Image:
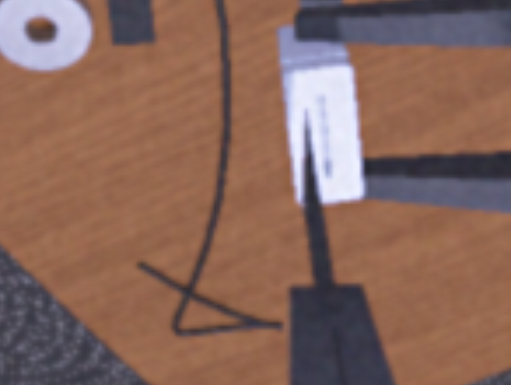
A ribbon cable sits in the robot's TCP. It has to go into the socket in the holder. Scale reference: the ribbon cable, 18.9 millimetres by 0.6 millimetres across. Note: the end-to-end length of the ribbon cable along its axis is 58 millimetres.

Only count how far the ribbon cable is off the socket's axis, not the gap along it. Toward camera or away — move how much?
4.0 mm away from the camera.

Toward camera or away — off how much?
4.0 mm toward the camera.

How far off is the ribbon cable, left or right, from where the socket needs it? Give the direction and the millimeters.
4.6 mm left

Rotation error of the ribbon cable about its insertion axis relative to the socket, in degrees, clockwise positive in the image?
+8

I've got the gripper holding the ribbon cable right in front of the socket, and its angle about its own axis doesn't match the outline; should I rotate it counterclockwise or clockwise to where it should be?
Rotate it 8° counterclockwise.
